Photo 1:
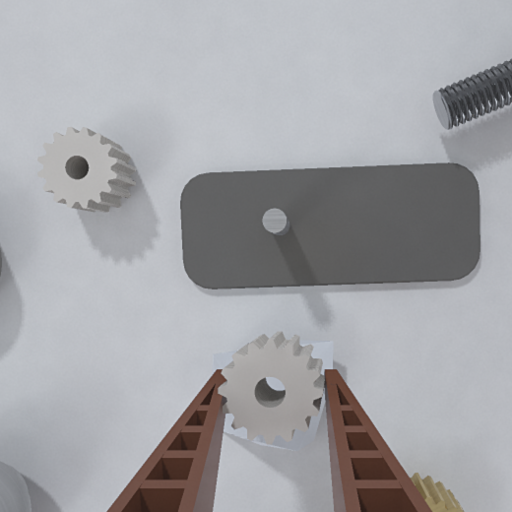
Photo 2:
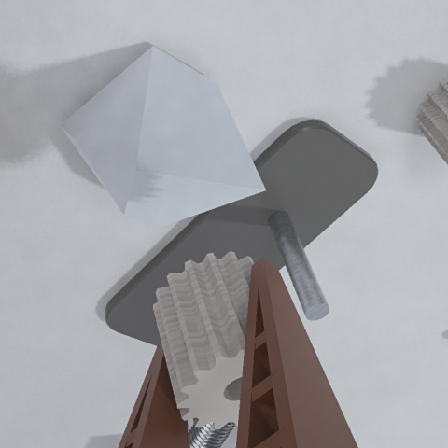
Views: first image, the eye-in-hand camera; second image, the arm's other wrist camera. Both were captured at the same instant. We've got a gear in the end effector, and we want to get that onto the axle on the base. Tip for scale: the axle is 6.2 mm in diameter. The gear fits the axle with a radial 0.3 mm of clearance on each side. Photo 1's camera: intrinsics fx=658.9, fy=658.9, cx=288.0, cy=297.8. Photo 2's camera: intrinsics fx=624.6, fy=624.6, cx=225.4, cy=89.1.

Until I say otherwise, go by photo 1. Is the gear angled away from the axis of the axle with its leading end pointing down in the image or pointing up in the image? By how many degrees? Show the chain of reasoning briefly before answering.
Leading end at (279, 377)
20 mm back along its center line: (270, 391)
If it were straight, that would be at (275, 394)
The difference has a component of 3.0 px up in the image
At about 4.59 px/mm, that's 3.0 / 4.59 = 0.7 mm
Its back end leans asin(0.7 / 20) = 2° that way, so its leading end points down in the image
=> 2° down
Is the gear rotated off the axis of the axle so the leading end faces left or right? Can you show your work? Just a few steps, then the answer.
Leading end at (279, 377)
20 mm back along its center line: (270, 391)
If it were straight, that would be at (275, 394)
The difference has a component of 5.2 px left
At about 4.64 px/mm, that's 5.2 / 4.64 = 1.1 mm
Its back end leans asin(1.1 / 20) = 3° that way, so its leading end points right
=> Right
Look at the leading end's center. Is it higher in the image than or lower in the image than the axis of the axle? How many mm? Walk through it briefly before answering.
Leading end at (279, 377), axle at (274, 220)
Gap along the axis ≈ 9.2 mm
Pushed straight on, it lands at (280, 370)
Its miss has a component of 149.7 px down in the image
Scale that way ≈ 3.88 px/mm
Offset = 149.7 / 3.88 = 38.6 mm
=> 38.6 mm lower
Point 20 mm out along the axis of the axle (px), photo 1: (270, 216)
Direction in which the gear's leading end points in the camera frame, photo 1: [0.08, -0.04, 1.00]
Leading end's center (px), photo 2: (209, 293)
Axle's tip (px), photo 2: (317, 312)
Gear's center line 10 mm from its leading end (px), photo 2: (224, 335)
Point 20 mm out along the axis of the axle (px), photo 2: (349, 389)
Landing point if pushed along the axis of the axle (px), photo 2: (200, 258)
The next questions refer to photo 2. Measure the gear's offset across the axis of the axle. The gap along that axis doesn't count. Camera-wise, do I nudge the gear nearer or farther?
farther
